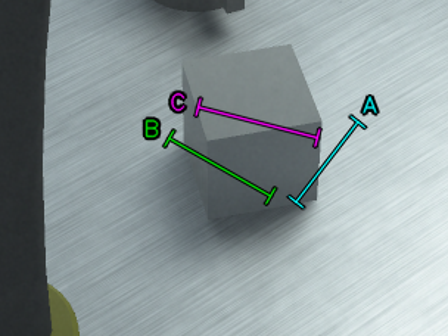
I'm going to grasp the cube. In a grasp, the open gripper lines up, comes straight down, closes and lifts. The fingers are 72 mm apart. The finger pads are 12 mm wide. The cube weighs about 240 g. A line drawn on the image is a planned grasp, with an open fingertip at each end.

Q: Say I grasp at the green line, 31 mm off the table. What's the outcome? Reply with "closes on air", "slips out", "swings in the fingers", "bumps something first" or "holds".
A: slips out
